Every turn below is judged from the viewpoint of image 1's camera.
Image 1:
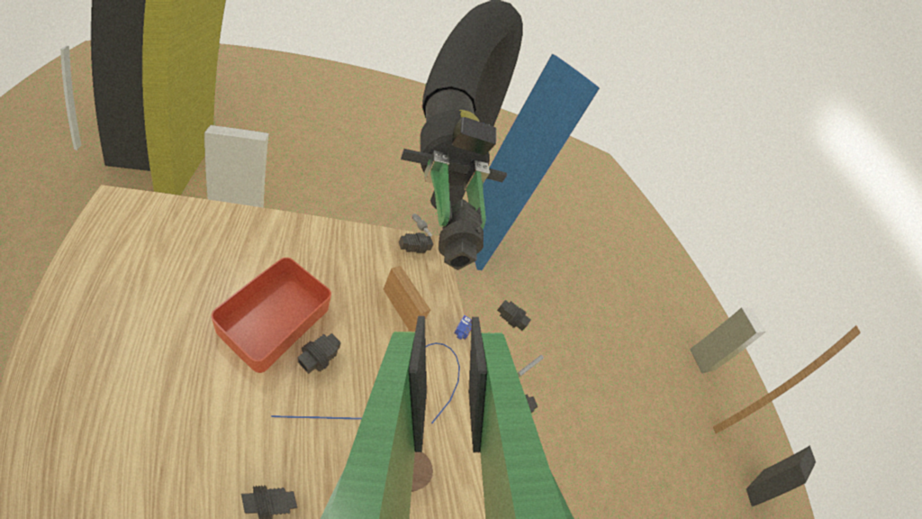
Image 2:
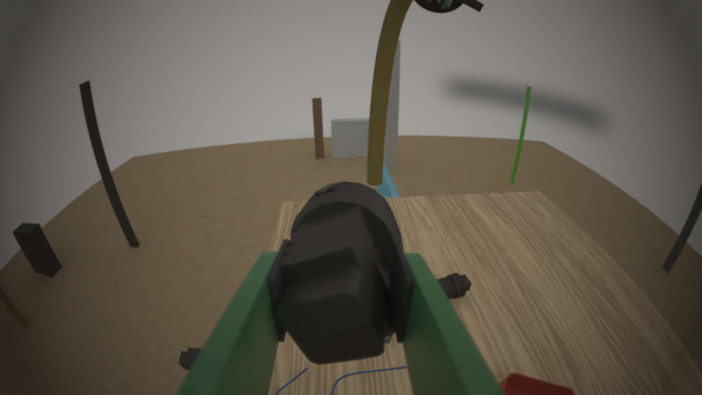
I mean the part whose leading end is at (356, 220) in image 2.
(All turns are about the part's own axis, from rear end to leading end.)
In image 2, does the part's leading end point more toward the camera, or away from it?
Away
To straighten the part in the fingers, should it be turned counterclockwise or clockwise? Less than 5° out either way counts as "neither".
Counterclockwise
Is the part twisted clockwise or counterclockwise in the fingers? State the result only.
Clockwise
